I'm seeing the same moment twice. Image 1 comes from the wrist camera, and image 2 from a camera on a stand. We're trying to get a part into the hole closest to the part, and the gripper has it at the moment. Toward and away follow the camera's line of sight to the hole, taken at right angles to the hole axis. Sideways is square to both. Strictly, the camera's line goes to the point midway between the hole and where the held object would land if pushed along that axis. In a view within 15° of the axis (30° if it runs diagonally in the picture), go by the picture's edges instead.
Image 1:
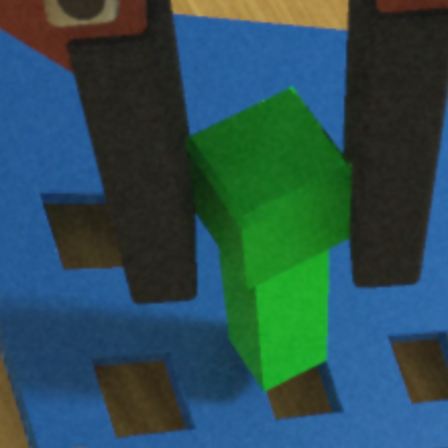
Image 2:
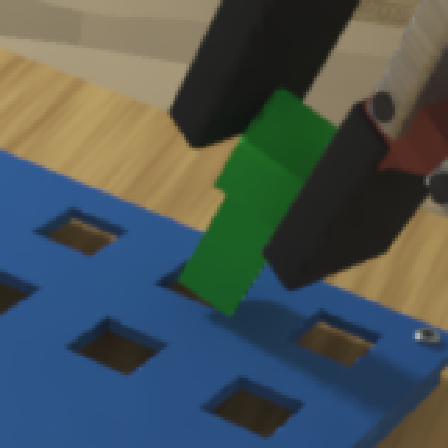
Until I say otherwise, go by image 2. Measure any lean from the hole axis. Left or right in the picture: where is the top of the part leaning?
Right

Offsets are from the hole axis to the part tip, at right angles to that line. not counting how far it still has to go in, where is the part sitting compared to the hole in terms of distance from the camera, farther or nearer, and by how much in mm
nearer, 5.1 mm

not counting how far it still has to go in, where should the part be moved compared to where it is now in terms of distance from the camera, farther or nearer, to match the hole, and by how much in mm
farther, 5.1 mm

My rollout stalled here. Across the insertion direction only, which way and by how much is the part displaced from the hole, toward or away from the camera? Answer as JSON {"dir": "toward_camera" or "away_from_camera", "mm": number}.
{"dir": "toward_camera", "mm": 5.1}

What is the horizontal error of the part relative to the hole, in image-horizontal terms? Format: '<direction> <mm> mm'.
right 2.3 mm

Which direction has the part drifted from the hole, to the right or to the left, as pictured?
It has drifted to the right.

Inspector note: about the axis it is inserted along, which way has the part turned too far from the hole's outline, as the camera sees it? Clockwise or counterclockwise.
counterclockwise

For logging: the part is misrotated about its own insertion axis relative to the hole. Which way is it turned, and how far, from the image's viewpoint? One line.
counterclockwise 9 degrees

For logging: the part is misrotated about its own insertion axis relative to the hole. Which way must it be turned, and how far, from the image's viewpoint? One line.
clockwise 9 degrees

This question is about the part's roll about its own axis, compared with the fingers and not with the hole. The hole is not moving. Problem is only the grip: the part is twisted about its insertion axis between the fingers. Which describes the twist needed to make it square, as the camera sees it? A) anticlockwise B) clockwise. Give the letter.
B

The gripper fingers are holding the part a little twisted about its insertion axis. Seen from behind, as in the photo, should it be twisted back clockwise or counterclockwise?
Clockwise

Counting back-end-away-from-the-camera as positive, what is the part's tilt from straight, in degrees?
-23 degrees
